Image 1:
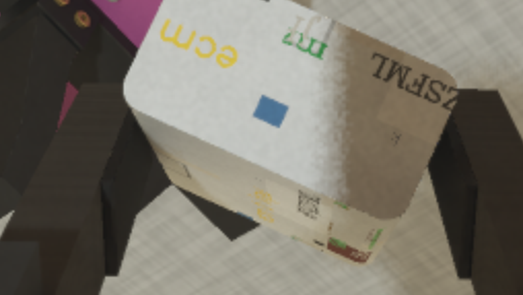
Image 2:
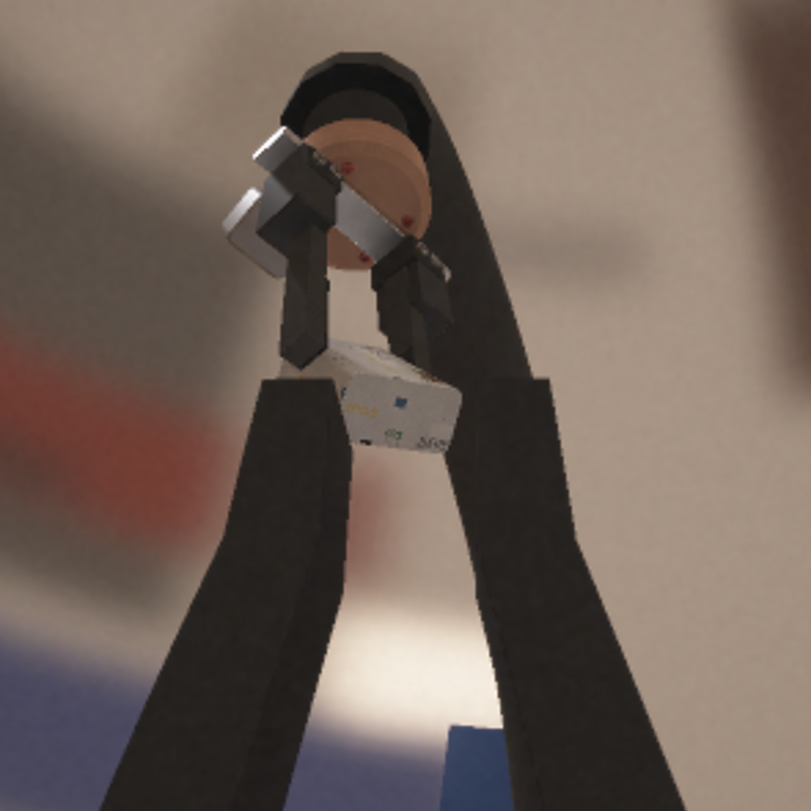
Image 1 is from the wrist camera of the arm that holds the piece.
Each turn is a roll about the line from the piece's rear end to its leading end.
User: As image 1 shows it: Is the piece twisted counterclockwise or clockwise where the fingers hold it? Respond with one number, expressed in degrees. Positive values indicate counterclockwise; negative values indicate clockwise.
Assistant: -23.9
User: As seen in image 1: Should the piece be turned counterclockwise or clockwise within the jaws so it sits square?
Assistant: counterclockwise
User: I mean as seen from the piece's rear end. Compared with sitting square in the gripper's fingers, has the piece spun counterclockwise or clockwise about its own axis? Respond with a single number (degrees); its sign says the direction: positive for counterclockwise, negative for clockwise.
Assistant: -23.9
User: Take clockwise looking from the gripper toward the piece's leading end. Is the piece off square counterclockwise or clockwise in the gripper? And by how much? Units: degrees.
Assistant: clockwise, 23.9°
